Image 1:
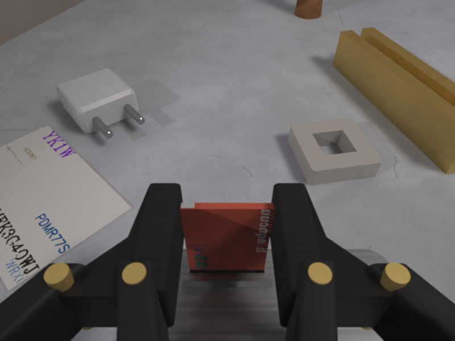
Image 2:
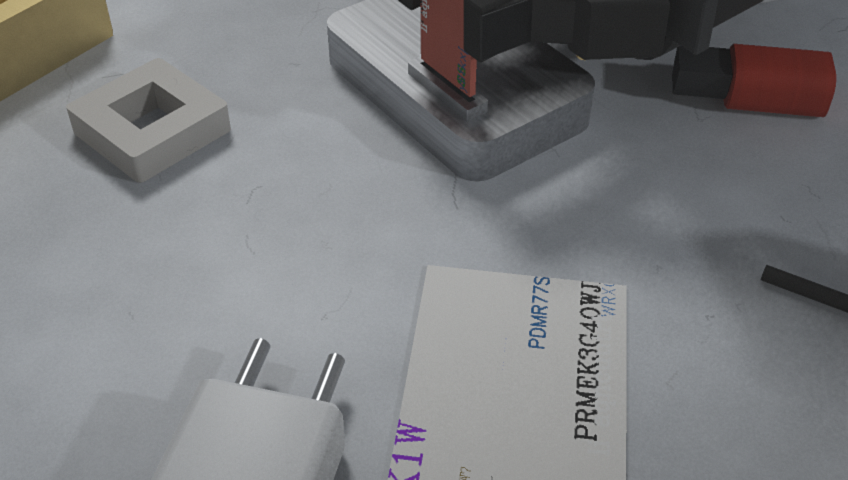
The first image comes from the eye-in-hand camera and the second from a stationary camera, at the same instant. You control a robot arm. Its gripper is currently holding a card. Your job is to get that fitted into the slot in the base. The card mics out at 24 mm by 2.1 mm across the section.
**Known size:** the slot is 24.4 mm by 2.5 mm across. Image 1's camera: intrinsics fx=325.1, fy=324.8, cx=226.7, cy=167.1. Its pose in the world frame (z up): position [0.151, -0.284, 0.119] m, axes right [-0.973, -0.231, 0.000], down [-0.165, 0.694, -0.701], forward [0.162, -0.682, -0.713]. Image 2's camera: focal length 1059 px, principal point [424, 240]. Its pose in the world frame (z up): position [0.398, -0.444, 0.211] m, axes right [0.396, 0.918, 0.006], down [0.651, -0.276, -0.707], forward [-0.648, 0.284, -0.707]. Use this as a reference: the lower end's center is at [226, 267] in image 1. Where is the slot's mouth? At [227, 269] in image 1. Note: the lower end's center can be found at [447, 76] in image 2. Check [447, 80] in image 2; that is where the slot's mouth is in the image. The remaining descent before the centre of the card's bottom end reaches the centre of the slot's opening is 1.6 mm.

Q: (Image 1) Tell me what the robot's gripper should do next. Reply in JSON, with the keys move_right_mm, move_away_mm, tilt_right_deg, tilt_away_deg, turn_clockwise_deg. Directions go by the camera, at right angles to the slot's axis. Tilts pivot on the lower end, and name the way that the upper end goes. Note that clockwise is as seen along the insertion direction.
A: {"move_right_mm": 0.1, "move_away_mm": 0.0, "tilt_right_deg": 0, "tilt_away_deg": -1, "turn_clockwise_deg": 0}
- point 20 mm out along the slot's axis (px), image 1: [227, 236]
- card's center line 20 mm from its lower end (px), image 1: [227, 232]
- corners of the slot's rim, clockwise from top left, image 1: [190, 266], [264, 266], [264, 273], [189, 273]
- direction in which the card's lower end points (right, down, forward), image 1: [0.00, 0.71, 0.71]
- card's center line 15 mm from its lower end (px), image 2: [448, 34]
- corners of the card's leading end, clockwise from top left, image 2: [420, 59], [426, 56], [475, 94], [469, 97]
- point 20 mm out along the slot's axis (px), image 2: [448, 24]
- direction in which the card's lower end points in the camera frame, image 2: [0.00, 0.71, 0.71]
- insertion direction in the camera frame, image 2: [-0.01, 0.71, 0.71]
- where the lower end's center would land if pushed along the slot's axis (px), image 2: [447, 81]
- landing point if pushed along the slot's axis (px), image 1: [226, 269]

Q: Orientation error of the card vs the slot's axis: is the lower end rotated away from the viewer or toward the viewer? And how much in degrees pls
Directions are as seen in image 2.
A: 0°
